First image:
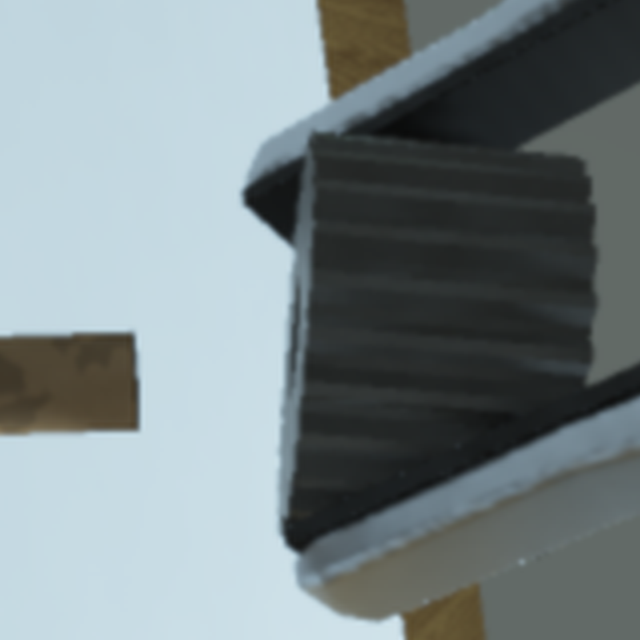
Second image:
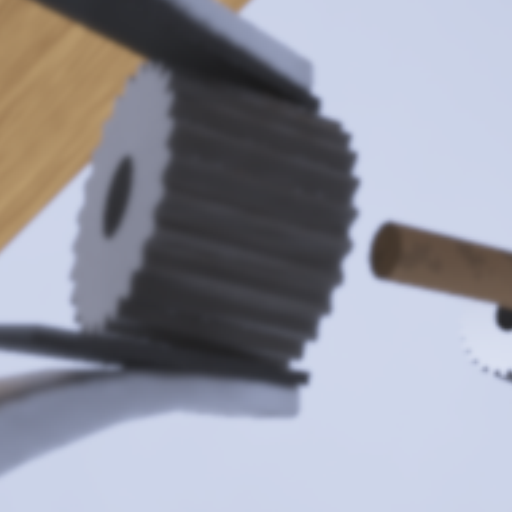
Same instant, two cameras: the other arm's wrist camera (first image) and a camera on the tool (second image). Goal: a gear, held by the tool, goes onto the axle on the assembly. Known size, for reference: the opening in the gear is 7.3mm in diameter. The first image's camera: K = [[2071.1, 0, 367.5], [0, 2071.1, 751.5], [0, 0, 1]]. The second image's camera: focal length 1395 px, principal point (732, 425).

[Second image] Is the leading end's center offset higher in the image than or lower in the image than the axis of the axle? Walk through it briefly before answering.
Leading end at (298, 247), axle at (384, 250)
Gap along the axis ≈ 9.4 mm
Pushed straight on, it lands at (390, 267)
Its miss has a component of 15.3 px down in the image
Scale that way ≈ 10.65 px/mm
Offset = 15.3 / 10.65 = 1.4 mm
=> Lower
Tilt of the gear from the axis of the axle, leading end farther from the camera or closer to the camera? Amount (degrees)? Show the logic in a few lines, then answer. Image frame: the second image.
Leading end at (298, 247)
10 mm back along its center line: (186, 216)
If it were straight, that would be at (189, 223)
The difference has a component of 5.5 px farther from the camera
At about 5.05 px/mm, that's 5.5 / 5.05 = 1.1 mm
Its rear end leans asin(1.1 / 10) = 6° that way, so its leading end points closer to the camera
=> 6° closer
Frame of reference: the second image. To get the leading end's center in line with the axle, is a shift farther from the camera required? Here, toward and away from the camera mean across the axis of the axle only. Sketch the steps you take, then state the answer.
The second image: leading end at (298, 247), axle at (384, 250)
The first image: leading end at (294, 338), axle at (136, 381)
Let g be the gap along the axis, d the offset away from the second image's camera, and s the offset downward in the second image
s ≈ 1.4 mm
In the second image it looks 7.3 mm out along the axis: 0.86 g + 0.51 d = 7.3
In the first image it looks -2.2 mm across the axis (down is positive): 0.75 d - 0.66 s = -2.2
Solving: g = 9.5 mm, d = -1.7 mm
=> Yes
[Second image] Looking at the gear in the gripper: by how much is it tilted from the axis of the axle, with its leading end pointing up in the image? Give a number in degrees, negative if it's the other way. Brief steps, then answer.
Leading end at (298, 247)
10 mm back along its center line: (186, 216)
If it were straight, that would be at (189, 223)
The difference has a component of 6.2 px up in the image
At about 11.92 px/mm, that's 6.2 / 11.92 = 0.5 mm
Its rear end leans asin(0.5 / 10) = 3° that way, so its leading end points down in the image
=> -3
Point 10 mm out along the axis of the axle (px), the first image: (306, 375)
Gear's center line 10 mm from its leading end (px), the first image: (462, 352)
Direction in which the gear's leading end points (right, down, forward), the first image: [-0.99, -0.07, -0.10]
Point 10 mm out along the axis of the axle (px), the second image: (287, 228)
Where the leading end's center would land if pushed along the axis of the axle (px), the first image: (134, 343)
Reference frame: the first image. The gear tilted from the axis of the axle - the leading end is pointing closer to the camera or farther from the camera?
Closer
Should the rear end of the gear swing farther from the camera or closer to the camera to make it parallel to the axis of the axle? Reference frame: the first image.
Closer
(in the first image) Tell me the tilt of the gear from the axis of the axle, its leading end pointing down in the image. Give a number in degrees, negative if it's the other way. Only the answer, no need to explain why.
-7
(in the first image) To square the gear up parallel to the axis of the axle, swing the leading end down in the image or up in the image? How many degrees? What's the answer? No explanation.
7° down
